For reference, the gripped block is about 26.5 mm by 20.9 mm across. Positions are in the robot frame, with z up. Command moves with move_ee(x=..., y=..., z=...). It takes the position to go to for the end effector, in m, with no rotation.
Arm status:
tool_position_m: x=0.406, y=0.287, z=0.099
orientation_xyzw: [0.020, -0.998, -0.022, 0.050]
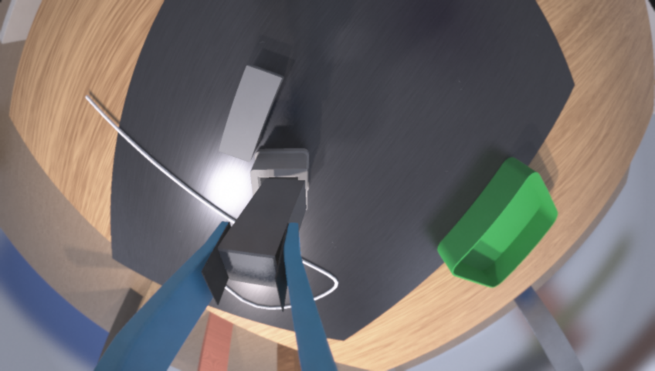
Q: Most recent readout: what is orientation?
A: [0.020, -0.998, -0.022, 0.050]

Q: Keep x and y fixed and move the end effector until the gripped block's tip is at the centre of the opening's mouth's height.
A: move_ee(x=0.406, y=0.287, z=0.085)

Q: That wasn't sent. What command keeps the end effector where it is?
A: move_ee(x=0.406, y=0.287, z=0.099)
